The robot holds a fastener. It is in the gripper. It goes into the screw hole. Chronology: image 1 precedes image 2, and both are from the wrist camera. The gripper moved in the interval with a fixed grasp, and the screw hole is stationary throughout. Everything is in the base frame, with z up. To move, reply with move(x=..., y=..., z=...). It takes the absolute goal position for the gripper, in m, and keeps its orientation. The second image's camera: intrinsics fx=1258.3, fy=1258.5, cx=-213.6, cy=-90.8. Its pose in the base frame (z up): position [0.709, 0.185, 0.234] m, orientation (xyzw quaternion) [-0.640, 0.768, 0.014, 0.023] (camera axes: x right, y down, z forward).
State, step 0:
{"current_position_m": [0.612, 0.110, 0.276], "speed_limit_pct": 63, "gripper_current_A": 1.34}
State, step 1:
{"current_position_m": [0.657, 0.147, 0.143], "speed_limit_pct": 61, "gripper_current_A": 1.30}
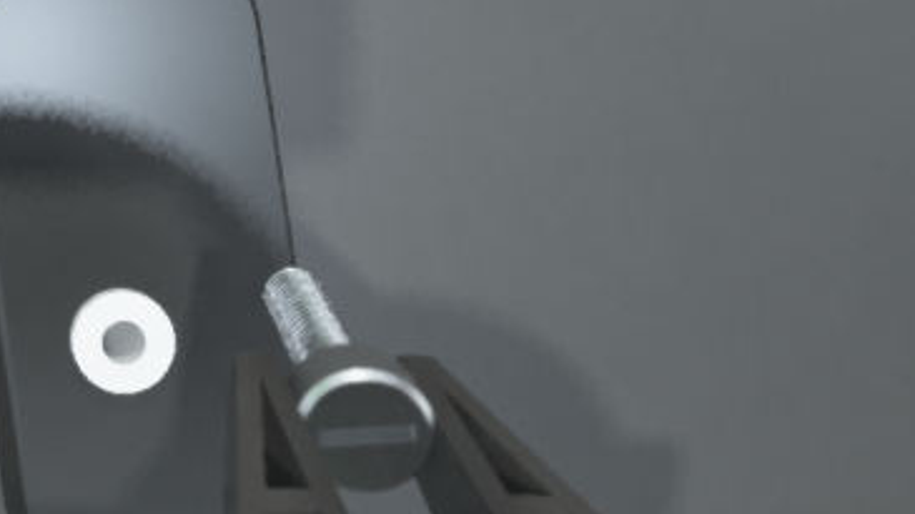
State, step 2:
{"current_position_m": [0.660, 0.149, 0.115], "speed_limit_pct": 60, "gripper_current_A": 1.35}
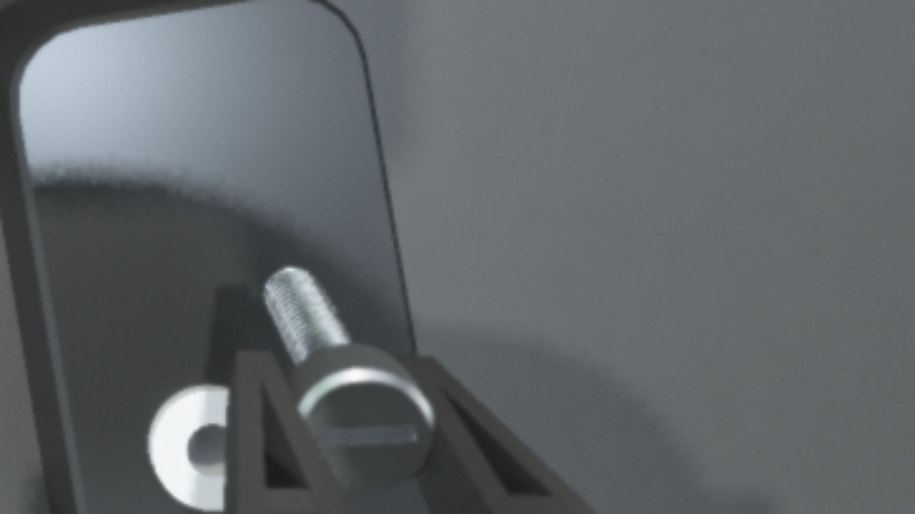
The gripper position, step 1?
[0.657, 0.147, 0.143]
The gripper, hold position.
move(x=0.660, y=0.149, z=0.115)
